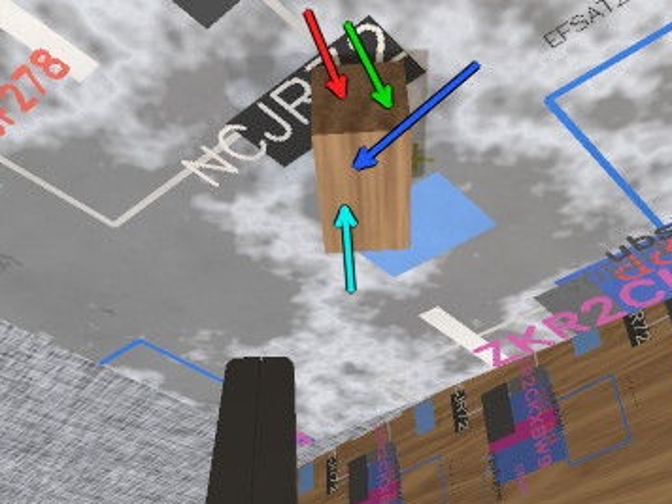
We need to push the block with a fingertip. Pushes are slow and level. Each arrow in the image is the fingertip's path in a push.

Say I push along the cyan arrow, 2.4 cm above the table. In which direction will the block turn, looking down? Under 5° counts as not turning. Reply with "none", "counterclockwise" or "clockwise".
clockwise

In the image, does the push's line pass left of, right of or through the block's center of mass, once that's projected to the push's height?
Left of it

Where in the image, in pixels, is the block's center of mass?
(362, 161)

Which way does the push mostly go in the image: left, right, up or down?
up

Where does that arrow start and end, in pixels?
From (351, 289) to (344, 209)
